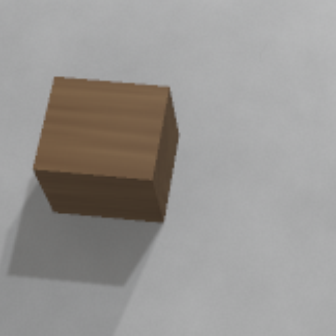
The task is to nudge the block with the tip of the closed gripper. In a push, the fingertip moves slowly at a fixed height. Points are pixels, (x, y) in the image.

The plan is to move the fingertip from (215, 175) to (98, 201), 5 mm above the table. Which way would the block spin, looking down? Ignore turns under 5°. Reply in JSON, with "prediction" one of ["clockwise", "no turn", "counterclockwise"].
{"prediction": "clockwise"}
